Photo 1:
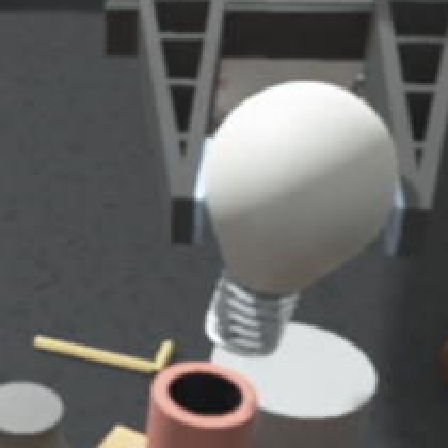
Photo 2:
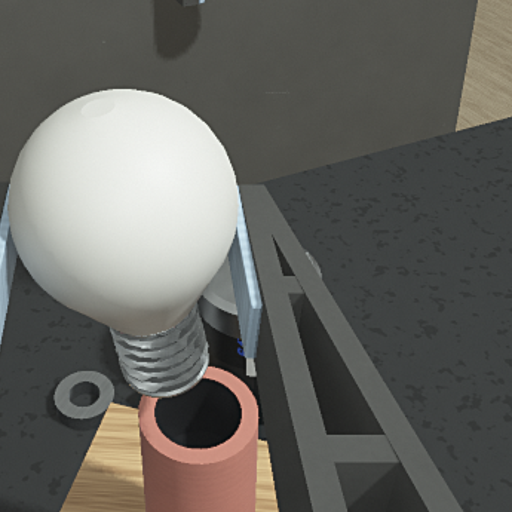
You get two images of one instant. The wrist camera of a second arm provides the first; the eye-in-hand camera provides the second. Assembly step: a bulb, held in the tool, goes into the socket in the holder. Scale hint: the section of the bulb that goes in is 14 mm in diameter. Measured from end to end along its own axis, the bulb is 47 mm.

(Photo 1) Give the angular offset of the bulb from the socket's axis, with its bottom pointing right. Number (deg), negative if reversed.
-8
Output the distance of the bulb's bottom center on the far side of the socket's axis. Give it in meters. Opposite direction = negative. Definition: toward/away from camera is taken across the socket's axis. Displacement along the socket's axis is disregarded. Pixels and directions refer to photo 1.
+0.0016
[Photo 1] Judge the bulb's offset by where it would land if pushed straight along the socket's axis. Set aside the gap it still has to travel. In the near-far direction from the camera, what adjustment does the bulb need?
Move it nearer the camera.
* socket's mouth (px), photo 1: [205, 393]
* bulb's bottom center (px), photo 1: [241, 336]
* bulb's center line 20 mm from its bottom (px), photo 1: [275, 242]
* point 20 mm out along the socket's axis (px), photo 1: [219, 304]
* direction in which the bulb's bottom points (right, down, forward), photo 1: [-0.16, 0.79, 0.59]
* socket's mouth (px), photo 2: [198, 411]
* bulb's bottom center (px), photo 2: [166, 363]
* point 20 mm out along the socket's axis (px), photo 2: [196, 322]
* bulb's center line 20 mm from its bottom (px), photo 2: [141, 268]
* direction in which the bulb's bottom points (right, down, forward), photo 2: [0.20, 0.84, 0.51]
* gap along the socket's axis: 0.0129 m
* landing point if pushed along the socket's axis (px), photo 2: [169, 419]
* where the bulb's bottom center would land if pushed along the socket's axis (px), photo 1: [231, 392]
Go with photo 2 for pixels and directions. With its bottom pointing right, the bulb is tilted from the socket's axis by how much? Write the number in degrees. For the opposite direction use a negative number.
+8
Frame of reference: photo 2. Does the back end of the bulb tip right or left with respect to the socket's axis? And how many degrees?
left, 8 degrees
